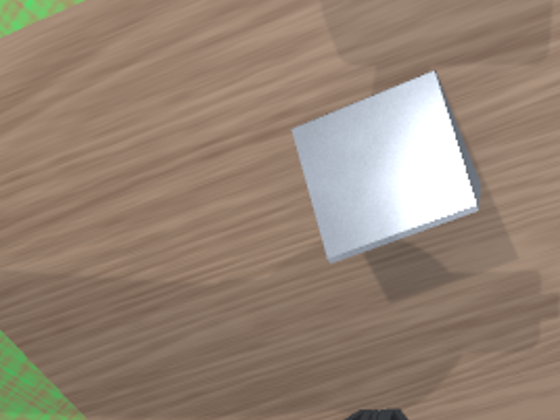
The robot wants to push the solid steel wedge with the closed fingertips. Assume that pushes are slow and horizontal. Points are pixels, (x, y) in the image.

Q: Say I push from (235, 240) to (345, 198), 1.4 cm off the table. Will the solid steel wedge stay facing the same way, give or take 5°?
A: Yes

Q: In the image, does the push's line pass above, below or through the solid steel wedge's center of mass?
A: Through it

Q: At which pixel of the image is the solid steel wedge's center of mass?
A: (392, 179)
